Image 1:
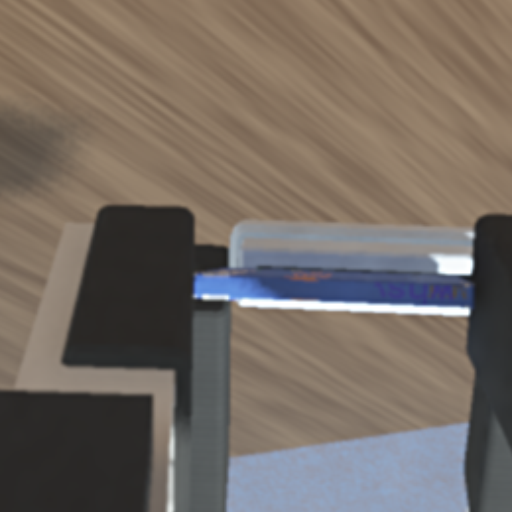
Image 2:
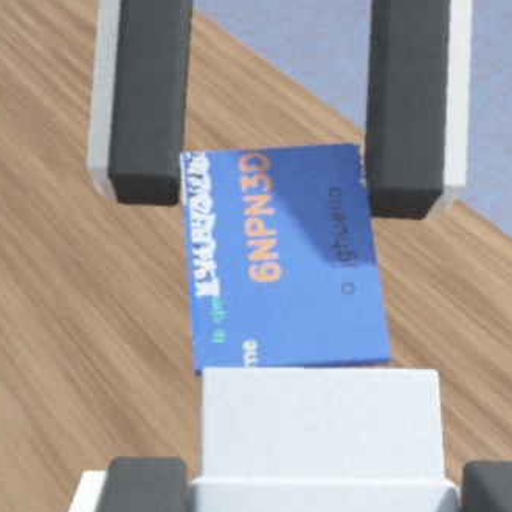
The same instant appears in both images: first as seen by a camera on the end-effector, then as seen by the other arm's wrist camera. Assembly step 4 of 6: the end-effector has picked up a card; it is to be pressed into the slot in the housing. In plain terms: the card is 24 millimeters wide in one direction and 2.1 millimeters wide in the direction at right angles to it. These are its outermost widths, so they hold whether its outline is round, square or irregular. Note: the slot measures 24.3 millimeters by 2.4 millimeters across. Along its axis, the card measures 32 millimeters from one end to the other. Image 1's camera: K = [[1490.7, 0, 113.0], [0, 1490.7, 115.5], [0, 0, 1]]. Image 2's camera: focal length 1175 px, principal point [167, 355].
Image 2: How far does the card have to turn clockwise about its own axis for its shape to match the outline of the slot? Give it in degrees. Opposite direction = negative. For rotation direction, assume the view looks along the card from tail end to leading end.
0
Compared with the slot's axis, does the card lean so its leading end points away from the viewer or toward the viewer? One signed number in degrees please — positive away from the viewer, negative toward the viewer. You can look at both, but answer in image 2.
-4
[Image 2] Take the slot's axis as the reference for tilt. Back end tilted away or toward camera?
away
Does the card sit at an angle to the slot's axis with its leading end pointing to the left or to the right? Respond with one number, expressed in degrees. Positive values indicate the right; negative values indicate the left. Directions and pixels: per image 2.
5
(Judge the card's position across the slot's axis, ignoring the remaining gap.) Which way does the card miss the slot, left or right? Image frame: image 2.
left
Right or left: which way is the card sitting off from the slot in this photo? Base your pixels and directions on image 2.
left
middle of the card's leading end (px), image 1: [342, 281]
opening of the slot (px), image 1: [370, 281]
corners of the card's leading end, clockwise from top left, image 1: [231, 267], [457, 275], [457, 295], [231, 286]
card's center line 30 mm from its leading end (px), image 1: [331, 290]
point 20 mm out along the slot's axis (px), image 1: [383, 303]
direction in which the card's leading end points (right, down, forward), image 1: [0.18, 0.08, 0.98]
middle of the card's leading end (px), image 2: [292, 368]
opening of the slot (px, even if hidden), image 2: [317, 376]
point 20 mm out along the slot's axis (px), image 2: [313, 229]
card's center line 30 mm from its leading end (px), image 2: [270, 163]
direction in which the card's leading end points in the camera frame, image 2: [0.05, 0.91, -0.42]
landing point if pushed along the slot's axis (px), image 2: [292, 376]
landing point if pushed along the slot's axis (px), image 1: [342, 280]
